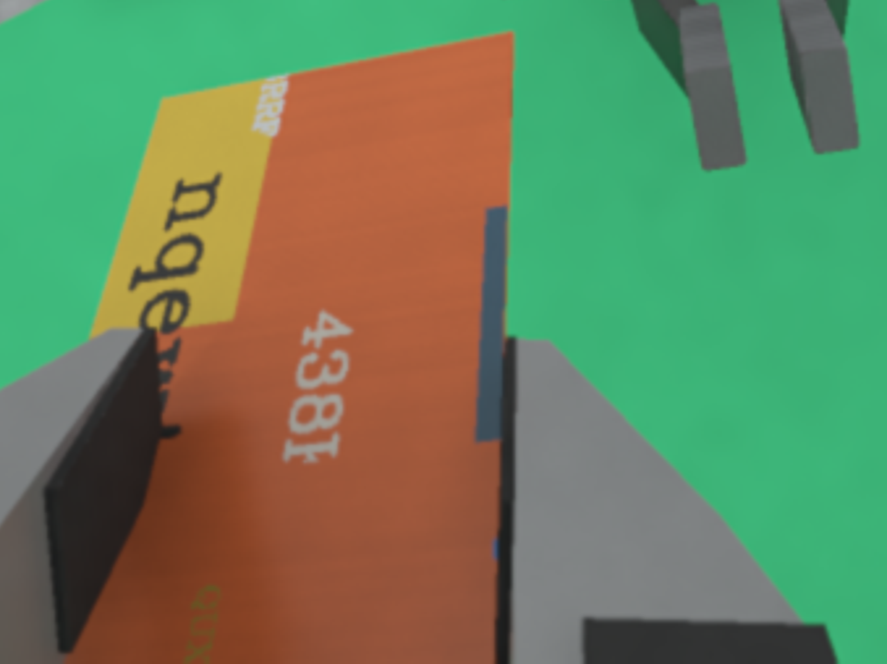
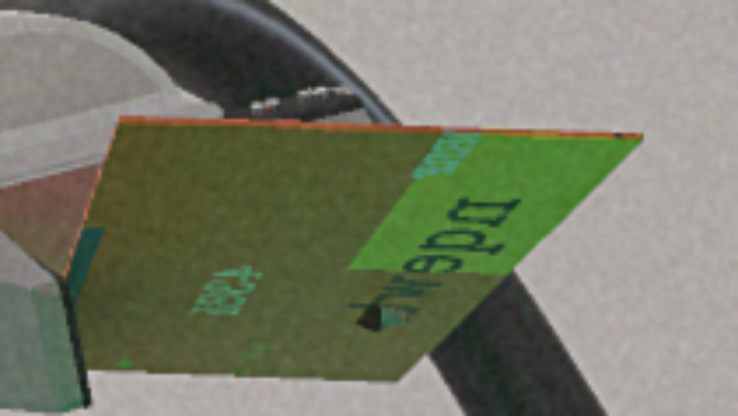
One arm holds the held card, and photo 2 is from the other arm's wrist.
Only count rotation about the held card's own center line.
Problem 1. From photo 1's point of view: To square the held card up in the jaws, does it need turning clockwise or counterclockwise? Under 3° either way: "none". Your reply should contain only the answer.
clockwise
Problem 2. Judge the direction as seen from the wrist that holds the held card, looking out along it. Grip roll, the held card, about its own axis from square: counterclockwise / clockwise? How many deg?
counterclockwise, 17.7°
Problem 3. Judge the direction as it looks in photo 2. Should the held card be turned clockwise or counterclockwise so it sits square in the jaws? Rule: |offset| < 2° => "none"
counterclockwise
